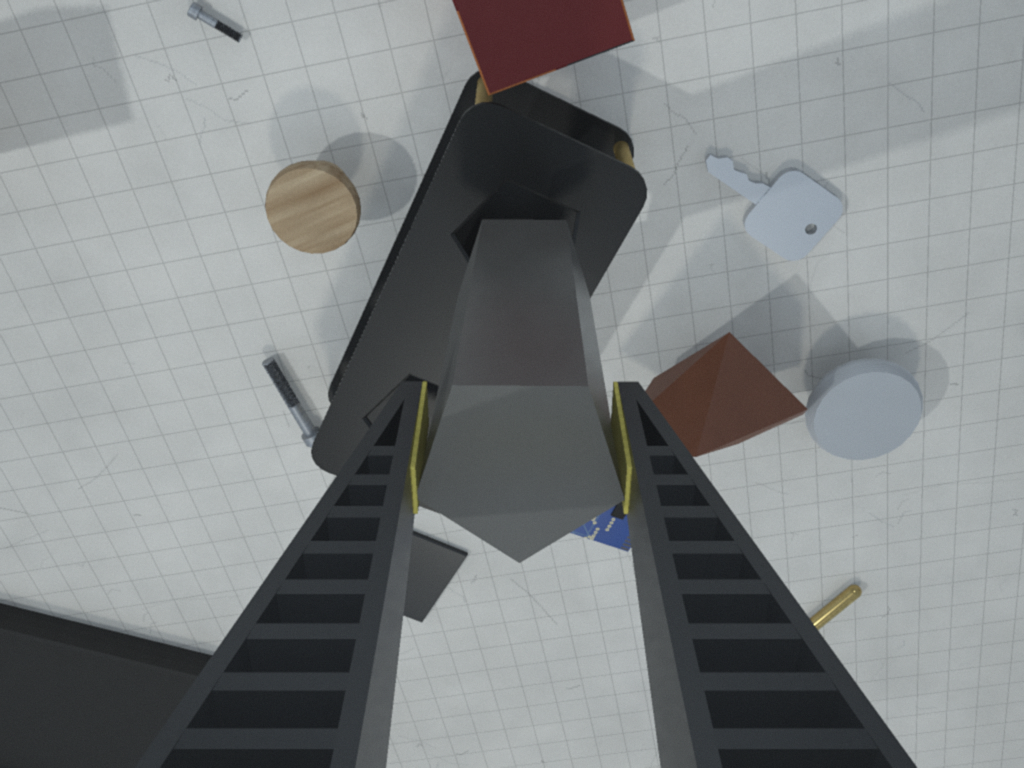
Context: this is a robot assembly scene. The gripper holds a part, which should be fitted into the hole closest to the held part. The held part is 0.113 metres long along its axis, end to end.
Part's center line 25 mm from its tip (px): x=523, y=304
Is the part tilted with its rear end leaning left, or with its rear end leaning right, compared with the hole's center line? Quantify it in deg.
1° left
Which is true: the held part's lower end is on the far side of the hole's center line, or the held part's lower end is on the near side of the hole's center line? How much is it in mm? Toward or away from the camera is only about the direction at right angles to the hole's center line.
2.5 mm to the near side
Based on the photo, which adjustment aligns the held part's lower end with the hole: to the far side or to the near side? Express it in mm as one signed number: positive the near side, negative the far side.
-2.5
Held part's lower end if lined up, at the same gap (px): x=519, y=283
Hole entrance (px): x=518, y=242
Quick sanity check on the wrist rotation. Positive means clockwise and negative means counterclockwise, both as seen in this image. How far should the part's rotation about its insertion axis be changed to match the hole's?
26°
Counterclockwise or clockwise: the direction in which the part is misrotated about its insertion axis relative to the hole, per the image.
counterclockwise
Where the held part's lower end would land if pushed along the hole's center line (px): x=523, y=235
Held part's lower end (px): x=524, y=275
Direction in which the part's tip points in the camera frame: [0.02, -0.40, 0.92]
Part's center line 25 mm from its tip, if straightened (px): x=525, y=317
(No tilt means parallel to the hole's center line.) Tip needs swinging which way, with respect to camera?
Toward the camera.
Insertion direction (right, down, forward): [0.00, -0.53, 0.85]
